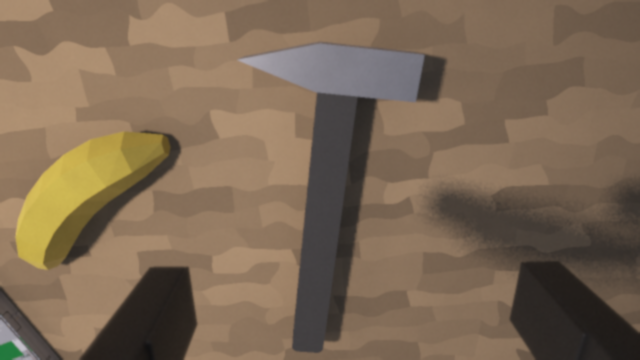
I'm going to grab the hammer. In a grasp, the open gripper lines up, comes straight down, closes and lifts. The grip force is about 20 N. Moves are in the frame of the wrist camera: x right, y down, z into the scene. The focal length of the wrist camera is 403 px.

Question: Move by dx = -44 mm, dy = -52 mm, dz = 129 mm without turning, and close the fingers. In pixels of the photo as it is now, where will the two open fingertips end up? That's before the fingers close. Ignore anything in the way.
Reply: (188, 145) and (334, 143)

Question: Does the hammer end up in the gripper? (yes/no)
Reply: no
